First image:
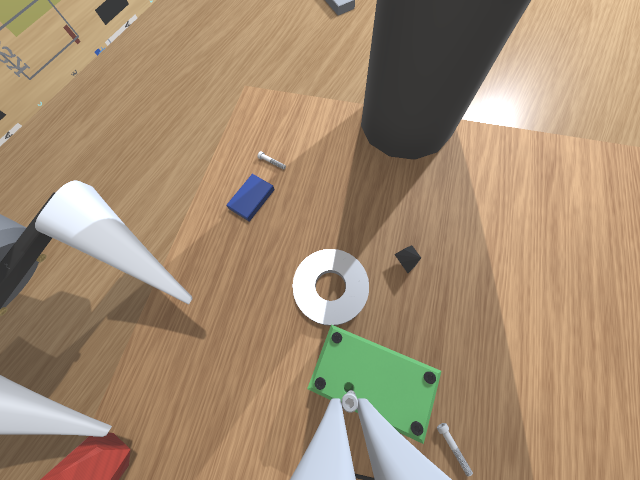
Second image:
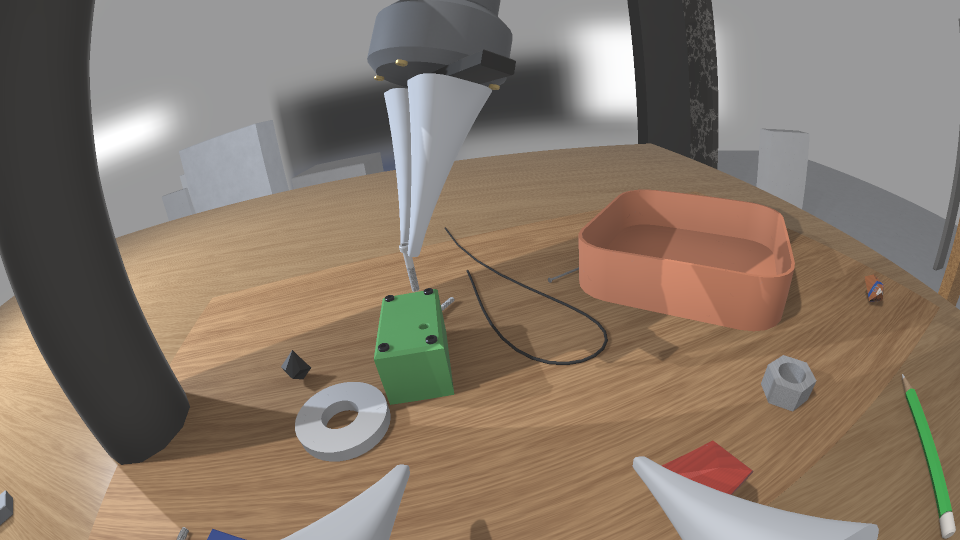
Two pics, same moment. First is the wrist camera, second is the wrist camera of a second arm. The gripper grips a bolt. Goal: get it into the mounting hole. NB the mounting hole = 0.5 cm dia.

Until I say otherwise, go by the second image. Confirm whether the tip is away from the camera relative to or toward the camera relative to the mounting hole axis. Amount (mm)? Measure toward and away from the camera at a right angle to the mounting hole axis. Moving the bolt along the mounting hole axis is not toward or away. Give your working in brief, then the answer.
Tip at (415, 289), mounting hole at (424, 326)
Gap along the axis ≈ 22.1 mm
Pushed straight in, it lands at (424, 326)
Its miss has a component of 0.0 px away from the camera
Scale that way ≈ 1.01 px/mm
Offset = 0.0 / 1.01 = 0.0 mm
So: 0.0 mm
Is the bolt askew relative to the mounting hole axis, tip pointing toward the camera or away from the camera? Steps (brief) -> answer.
Tip at (415, 289)
20 mm back along its center line: (407, 254)
If it were straight, that would be at (407, 253)
The difference has a component of 1.4 px toward the camera
At about 0.77 px/mm, that's 1.4 / 0.77 = 1.8 mm
Its tail end leans asin(1.8 / 20) = 5° that way, so its tip points away from the camera
So: away
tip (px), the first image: (351, 395)
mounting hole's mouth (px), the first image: (348, 388)
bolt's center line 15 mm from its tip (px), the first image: (350, 399)
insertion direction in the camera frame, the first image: [0.07, 0.35, 0.93]
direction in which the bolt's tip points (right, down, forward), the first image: [0.15, 0.38, 0.91]
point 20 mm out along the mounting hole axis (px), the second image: (416, 293)
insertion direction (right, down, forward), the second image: [0.12, 0.89, 0.44]
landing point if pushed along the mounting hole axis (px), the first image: (348, 388)
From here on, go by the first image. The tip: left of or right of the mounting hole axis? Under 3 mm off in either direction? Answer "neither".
neither
